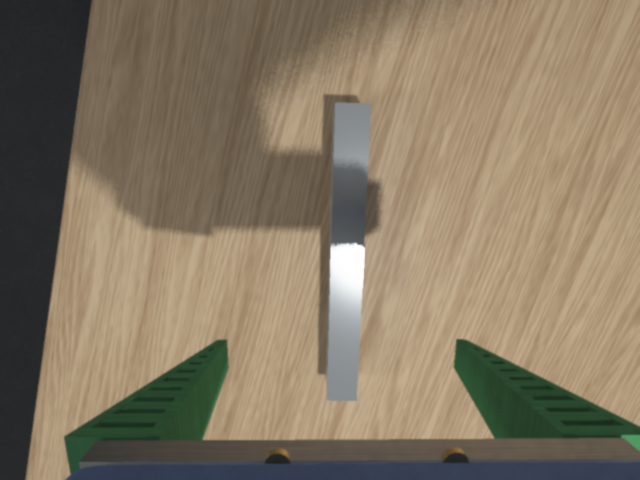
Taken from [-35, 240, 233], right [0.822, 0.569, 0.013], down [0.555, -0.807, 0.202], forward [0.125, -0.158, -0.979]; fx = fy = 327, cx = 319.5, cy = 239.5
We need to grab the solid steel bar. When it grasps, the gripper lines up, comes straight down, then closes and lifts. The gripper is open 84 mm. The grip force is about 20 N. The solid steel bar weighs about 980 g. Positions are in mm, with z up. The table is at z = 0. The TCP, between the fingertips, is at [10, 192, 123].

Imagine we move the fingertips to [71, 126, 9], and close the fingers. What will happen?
It swings in the fingers, since they grip too far from its center of mass.

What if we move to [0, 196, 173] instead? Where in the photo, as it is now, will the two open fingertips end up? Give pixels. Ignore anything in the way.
[134, 439] and [525, 437]

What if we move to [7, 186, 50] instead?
[250, 291] and [392, 291]
